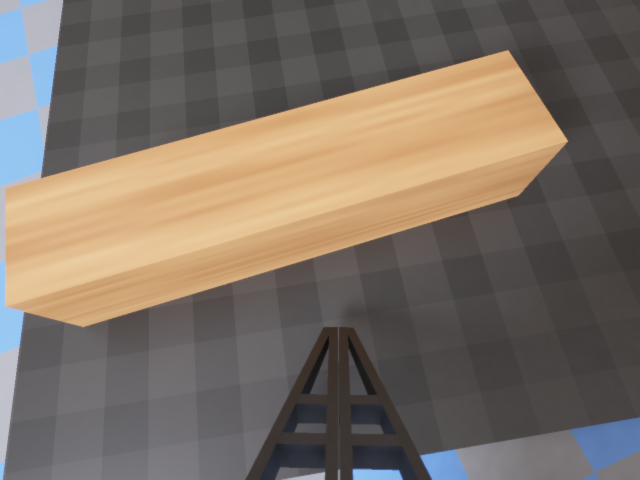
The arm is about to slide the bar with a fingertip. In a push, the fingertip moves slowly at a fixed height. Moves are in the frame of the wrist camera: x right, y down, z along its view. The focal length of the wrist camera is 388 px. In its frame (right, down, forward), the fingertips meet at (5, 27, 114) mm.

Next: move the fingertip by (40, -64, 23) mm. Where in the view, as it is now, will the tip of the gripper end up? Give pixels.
(449, 136)

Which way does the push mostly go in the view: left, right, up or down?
up

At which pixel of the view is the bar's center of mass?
(290, 192)

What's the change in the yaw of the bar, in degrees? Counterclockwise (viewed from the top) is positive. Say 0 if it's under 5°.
17

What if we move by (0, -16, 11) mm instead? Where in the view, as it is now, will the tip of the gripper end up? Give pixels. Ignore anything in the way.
(335, 276)

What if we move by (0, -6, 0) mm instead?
(338, 312)
